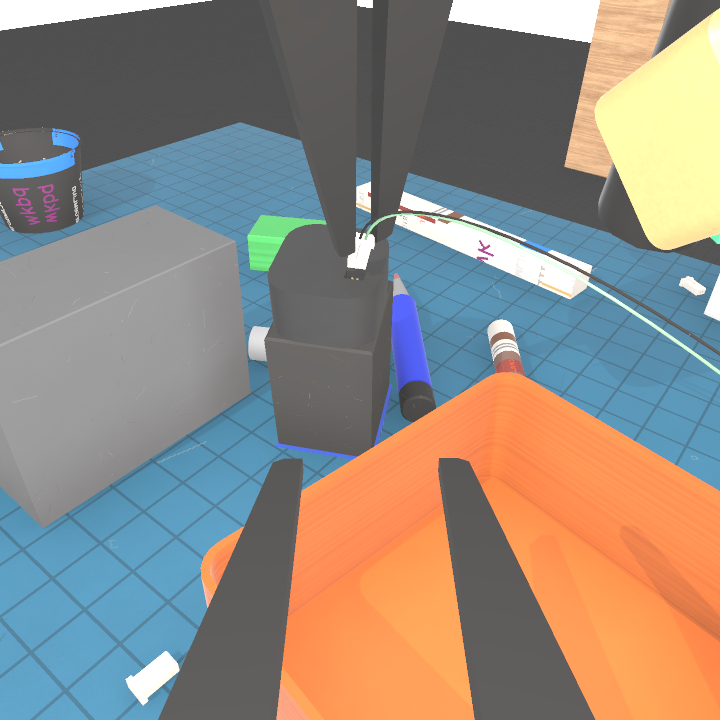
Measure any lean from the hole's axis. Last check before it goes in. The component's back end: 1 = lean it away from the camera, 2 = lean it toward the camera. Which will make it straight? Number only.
1
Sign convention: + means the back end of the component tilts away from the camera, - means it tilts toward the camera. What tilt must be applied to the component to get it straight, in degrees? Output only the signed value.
+16
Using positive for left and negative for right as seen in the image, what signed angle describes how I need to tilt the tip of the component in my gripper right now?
-9°
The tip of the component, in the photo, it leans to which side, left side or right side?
left
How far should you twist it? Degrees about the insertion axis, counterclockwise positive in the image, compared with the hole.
-11
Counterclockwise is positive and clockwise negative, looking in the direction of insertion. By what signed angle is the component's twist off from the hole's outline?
+11°
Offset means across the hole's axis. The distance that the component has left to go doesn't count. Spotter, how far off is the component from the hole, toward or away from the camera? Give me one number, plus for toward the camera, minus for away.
-2.5 mm
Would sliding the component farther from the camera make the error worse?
Yes
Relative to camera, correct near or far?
Near
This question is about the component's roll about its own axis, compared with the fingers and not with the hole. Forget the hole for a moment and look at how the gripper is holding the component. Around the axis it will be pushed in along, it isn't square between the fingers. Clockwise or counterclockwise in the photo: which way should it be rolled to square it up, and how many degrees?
counterclockwise, 32 degrees
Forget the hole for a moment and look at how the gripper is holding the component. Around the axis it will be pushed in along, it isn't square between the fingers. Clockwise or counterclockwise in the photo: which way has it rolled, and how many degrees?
clockwise, 32 degrees
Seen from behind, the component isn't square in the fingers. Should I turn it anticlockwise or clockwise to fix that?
anticlockwise
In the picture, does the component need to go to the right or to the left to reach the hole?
It needs to go to the left.
